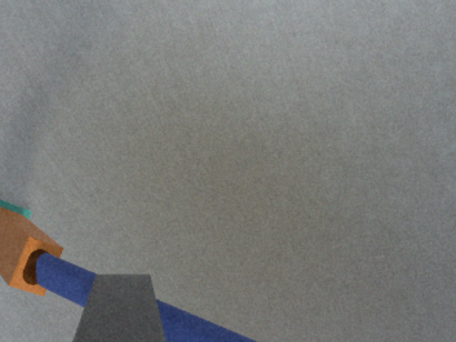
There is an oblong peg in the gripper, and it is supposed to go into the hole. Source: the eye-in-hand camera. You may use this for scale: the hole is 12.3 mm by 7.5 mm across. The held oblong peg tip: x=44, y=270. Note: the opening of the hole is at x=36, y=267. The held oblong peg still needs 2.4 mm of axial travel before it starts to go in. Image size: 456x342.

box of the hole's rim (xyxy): [22, 249, 50, 285]
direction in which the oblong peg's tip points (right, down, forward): [-0.70, -0.29, 0.65]
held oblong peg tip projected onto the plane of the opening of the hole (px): x=42, y=268
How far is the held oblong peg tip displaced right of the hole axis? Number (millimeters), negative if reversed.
+2.0
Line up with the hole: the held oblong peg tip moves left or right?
left
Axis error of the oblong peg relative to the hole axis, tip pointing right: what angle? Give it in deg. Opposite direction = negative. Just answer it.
-21
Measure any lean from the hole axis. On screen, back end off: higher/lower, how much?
Lower, 3°
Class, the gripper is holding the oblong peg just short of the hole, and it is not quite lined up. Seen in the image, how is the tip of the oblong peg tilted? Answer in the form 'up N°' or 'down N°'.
up 3°
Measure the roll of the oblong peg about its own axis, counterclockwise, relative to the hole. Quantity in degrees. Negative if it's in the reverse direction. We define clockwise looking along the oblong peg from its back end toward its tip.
+27
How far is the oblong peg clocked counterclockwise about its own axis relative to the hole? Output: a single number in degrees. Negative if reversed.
+27
